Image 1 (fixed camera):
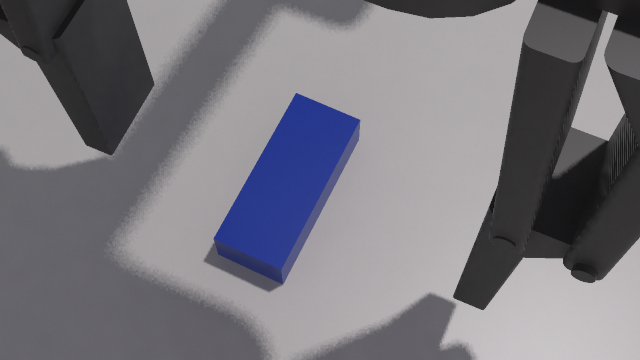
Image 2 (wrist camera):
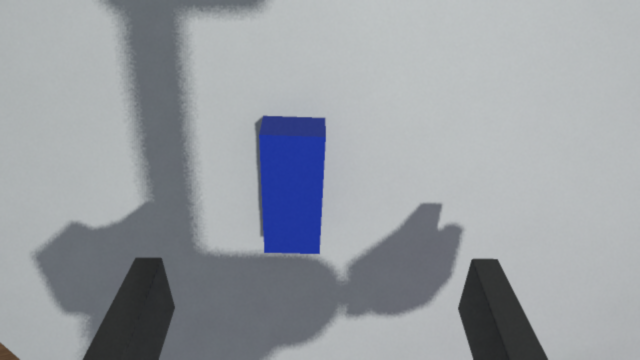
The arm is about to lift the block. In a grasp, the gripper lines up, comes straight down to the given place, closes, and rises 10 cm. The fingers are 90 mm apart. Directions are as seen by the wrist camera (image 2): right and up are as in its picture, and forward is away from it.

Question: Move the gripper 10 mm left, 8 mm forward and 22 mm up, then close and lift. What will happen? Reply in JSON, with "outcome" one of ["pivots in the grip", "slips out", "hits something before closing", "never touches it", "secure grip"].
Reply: {"outcome": "never touches it"}
